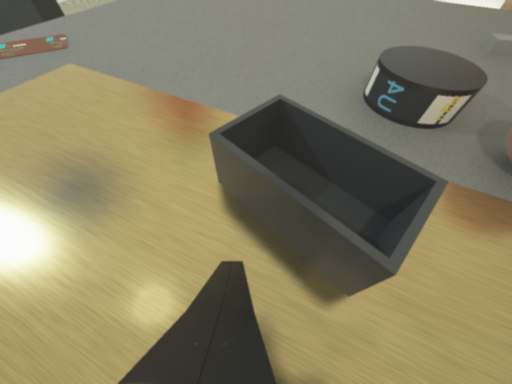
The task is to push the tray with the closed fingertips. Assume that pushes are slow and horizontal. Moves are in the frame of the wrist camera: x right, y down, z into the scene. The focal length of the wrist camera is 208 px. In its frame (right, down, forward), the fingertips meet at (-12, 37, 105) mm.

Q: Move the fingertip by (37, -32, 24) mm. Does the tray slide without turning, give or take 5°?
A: Yes.

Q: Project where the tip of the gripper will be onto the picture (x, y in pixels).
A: (296, 200)

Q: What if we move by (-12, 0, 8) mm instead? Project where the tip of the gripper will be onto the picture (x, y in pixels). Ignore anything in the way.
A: (212, 259)

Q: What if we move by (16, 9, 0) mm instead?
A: (263, 283)
